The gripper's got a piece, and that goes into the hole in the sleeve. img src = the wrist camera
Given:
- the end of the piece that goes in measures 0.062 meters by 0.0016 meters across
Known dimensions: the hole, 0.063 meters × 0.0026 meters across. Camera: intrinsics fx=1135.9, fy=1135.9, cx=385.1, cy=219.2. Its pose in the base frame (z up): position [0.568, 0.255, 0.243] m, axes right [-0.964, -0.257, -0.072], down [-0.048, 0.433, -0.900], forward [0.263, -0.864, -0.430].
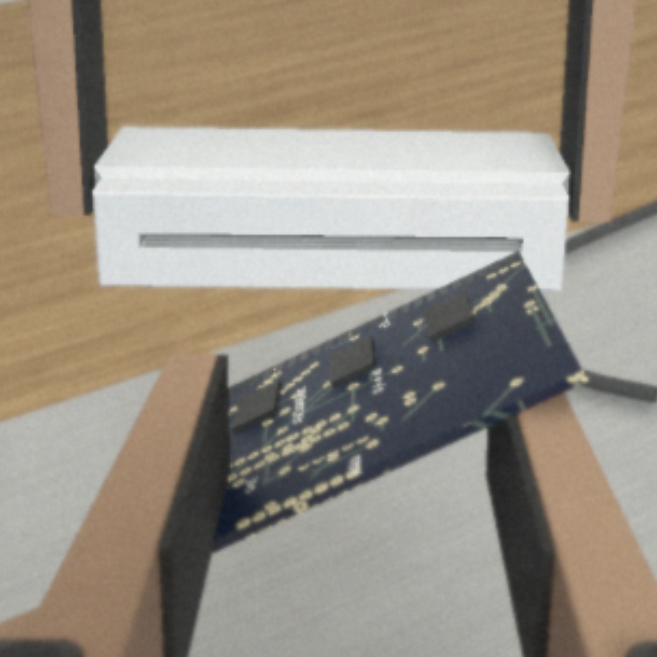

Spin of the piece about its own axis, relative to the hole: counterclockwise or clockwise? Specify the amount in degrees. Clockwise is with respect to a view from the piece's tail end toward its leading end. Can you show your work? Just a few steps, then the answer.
Across its leading end, its midline runs from (143, 432) to (514, 257)
Matched to the hole, that would run from (117, 344) to (532, 348)
So it's rolled about 27° counterclockwise
Answer: 27 degrees counterclockwise
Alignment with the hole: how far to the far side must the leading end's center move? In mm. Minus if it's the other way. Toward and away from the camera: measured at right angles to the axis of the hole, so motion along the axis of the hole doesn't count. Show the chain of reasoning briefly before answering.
Leading end at (326, 346), hole at (331, 242)
Gap along the axis ≈ 26.0 mm
Pushed straight in, it lands at (331, 274)
Its miss has a component of 32.0 px to the far side
Scale that way ≈ 5.59 px/mm
Offset = 32.0 / 5.59 = 5.7 mm
Answer: -5.7
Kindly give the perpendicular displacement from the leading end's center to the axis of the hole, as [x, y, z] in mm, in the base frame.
[-0.4, -0.6, 5.7]
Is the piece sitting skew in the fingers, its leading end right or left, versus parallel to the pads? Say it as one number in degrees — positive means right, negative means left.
0
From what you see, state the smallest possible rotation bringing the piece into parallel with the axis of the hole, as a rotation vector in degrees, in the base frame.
[-7, -2, -1]
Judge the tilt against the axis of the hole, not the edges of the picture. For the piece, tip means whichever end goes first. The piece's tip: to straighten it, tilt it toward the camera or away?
Toward, by 7°.
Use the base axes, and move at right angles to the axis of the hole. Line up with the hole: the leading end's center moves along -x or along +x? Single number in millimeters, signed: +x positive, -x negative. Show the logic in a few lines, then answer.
Move right ≈ -0.4 mm, along [-0.95, -0.26, -0.16]
Move to the far side ≈ -5.7 mm, along [0.13, 0.12, -0.98]
x: -0.4 × -0.95 + -5.7 × 0.13 = -0.4 mm
Answer: -0.4
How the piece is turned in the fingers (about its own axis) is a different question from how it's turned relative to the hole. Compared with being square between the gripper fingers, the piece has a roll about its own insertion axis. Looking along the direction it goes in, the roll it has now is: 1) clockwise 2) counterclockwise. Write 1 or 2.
2
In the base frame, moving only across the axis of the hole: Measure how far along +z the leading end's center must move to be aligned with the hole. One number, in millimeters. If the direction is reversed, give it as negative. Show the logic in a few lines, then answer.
Move right ≈ -0.4 mm, along [-0.95, -0.26, -0.16]
Move to the far side ≈ -5.7 mm, along [0.13, 0.12, -0.98]
z: -0.4 × -0.16 + -5.7 × -0.98 = 5.6 mm
Answer: 5.6
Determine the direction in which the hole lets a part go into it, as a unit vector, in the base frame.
[0.28, -0.96, -0.08]
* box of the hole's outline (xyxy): [139, 233, 522, 252]
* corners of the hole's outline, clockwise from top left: (139, 233), (522, 237), (521, 252), (140, 247)
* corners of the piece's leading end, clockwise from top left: (140, 427), (512, 253), (516, 262), (146, 437)
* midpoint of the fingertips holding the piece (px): (358, 415)
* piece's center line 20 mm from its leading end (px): (322, 399)
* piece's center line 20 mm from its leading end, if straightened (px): (321, 417)
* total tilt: 7 degrees
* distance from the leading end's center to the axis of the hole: 5.7 mm
